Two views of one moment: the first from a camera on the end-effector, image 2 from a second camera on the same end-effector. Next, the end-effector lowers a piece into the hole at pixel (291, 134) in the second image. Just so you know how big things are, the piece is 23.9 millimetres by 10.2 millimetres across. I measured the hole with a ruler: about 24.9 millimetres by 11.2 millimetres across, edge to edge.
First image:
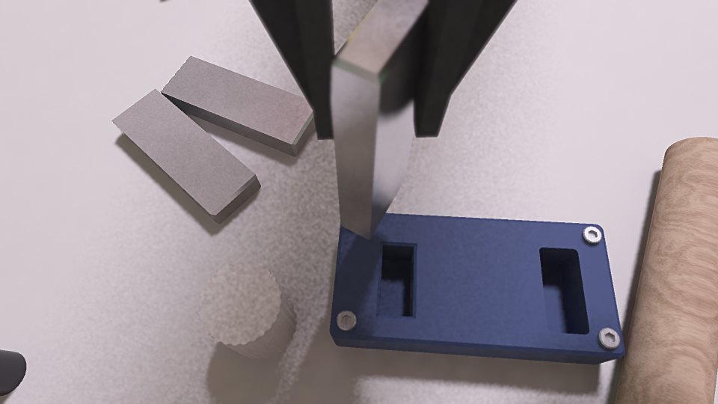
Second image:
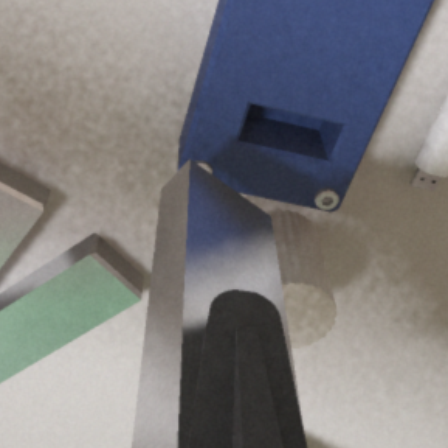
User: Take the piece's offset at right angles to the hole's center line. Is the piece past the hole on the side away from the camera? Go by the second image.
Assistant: Yes
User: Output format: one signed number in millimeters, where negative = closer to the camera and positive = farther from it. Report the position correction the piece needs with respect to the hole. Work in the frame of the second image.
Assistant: -1
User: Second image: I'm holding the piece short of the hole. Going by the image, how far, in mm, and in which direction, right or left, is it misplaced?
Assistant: 20 mm, left
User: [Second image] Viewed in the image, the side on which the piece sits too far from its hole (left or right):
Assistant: Left
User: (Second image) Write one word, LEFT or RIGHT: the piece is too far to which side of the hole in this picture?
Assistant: LEFT
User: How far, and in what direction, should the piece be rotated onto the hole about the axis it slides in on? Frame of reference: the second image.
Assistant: 25 degrees counterclockwise
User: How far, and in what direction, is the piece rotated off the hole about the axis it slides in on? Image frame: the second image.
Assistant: 25 degrees clockwise
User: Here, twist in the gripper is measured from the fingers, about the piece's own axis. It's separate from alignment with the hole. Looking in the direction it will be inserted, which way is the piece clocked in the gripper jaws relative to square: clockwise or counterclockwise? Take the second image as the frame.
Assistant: Clockwise
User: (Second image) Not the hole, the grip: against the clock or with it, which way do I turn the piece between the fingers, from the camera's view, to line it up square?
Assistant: against
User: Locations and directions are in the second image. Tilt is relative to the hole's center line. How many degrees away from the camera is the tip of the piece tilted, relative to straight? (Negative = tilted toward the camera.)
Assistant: 2°
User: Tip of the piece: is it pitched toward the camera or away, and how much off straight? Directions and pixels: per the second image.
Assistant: Away, 2°
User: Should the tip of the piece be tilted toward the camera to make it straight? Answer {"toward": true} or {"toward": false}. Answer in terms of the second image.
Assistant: {"toward": true}
